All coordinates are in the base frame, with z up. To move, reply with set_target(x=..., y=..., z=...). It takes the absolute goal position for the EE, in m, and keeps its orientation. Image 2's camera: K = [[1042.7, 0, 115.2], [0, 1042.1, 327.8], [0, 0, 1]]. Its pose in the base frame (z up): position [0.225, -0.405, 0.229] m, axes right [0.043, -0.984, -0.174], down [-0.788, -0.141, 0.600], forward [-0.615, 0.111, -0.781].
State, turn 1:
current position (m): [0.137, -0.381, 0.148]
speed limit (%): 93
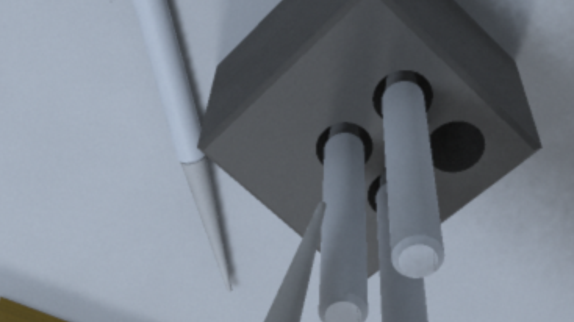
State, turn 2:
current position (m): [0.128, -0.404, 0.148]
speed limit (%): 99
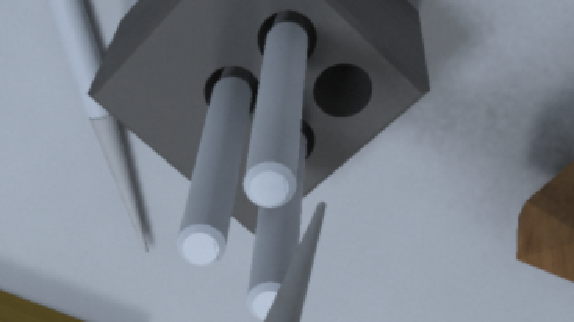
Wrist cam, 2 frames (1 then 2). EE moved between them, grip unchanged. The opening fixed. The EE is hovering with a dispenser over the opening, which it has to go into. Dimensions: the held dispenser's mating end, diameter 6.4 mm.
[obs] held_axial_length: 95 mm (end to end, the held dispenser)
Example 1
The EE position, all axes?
[0.128, -0.404, 0.148]
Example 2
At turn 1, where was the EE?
[0.137, -0.381, 0.148]
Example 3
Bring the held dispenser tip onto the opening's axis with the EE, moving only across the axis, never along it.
set_target(x=0.130, y=-0.407, z=0.148)
